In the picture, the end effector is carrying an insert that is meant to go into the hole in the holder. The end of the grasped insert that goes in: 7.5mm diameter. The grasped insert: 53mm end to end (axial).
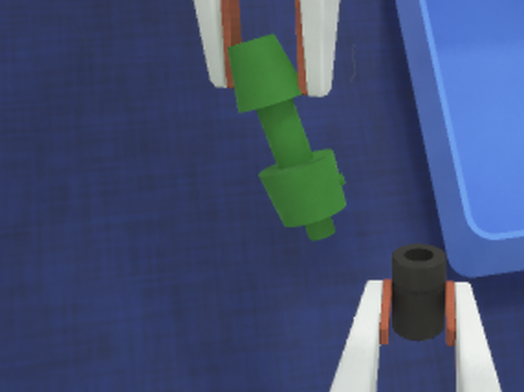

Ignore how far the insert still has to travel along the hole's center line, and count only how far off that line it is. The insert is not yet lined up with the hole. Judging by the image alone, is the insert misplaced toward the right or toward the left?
Toward the left
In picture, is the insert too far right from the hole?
No
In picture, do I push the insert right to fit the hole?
Yes
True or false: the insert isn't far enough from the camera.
False
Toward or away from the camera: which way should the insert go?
Toward the camera
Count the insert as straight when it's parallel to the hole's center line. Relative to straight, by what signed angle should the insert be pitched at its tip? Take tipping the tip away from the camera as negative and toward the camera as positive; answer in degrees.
-7°
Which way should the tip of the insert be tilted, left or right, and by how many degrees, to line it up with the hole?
Left, 17 degrees
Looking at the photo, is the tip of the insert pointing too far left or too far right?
It's pointing too far right.
